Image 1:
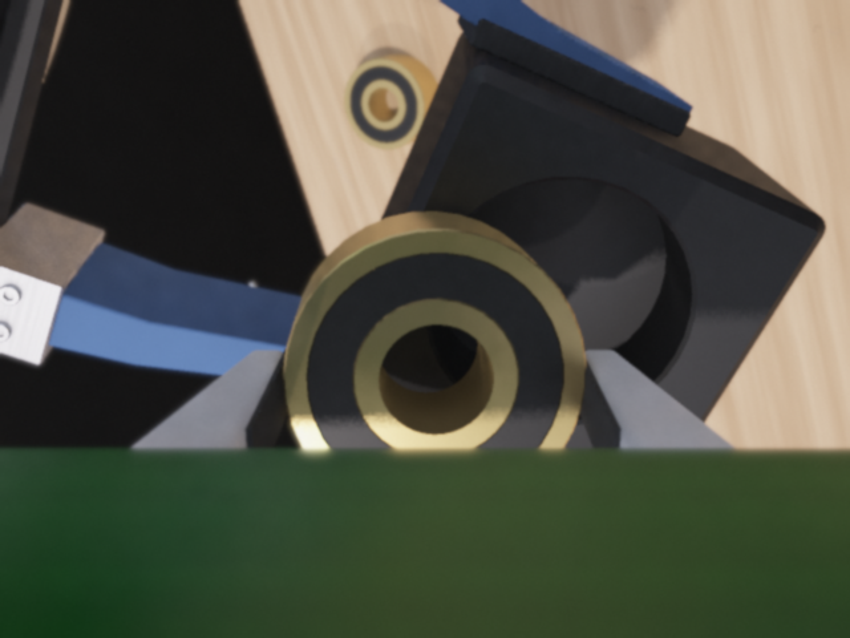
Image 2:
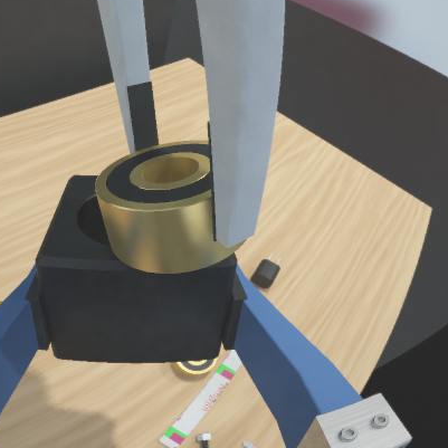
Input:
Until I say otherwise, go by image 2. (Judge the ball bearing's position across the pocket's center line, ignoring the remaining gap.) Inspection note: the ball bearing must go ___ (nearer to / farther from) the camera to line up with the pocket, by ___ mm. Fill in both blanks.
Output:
Farther from, 18.5 mm
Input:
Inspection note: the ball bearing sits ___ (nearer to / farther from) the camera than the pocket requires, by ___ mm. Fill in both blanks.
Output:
Nearer to, 18.5 mm
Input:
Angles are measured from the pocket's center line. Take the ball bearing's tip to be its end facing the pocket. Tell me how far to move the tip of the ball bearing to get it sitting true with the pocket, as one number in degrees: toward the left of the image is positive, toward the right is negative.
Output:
11°
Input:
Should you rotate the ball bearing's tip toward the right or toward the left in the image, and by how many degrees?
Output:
Toward the left, 11°
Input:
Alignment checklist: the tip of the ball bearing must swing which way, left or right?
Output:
left
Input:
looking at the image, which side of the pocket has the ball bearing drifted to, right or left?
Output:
right
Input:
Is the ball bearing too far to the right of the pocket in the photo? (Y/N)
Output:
Y
